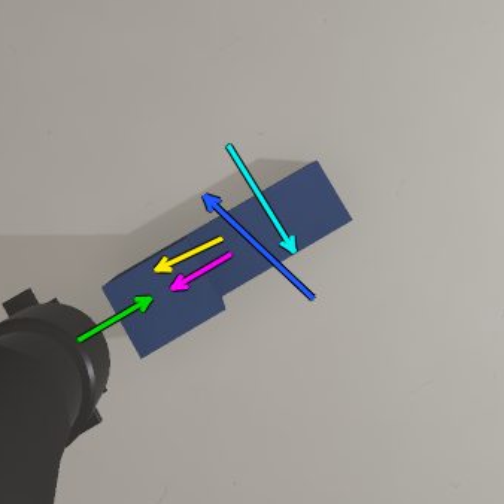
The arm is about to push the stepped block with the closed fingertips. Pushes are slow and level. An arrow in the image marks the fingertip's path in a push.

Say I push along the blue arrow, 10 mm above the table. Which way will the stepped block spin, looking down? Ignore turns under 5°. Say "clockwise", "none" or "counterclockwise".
counterclockwise
